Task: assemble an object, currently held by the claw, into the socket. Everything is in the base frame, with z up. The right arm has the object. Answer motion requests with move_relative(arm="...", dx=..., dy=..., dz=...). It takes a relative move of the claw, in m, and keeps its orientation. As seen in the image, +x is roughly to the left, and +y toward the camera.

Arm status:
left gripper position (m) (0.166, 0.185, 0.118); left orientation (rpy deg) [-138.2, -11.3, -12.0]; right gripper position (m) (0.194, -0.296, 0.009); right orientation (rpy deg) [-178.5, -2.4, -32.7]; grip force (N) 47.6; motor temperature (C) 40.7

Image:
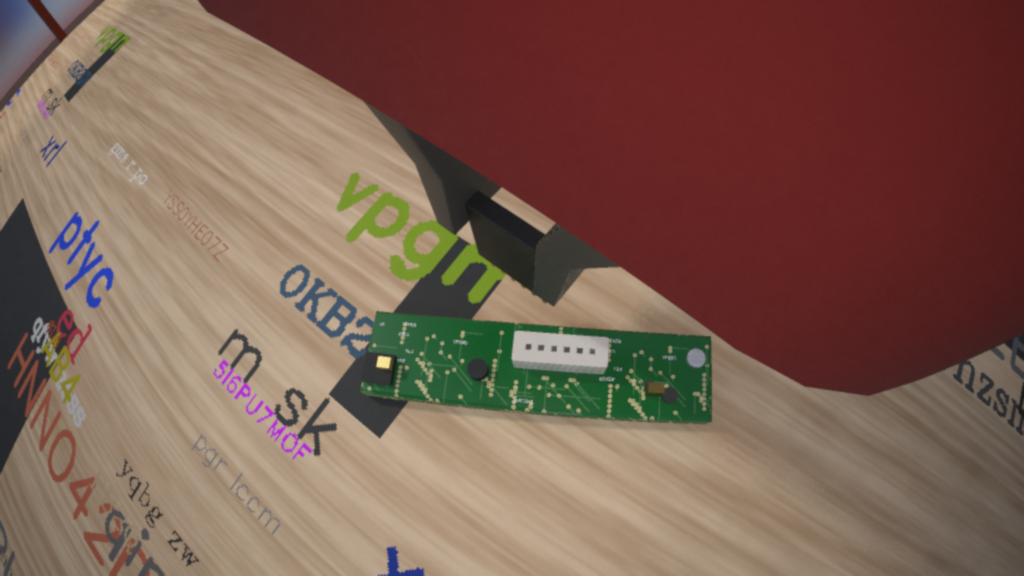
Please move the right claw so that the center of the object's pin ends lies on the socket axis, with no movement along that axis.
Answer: move_relative(arm="right", dx=-0.012, dy=0.015, dz=0.000)

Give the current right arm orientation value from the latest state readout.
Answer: [-178.5, -2.4, -32.7]
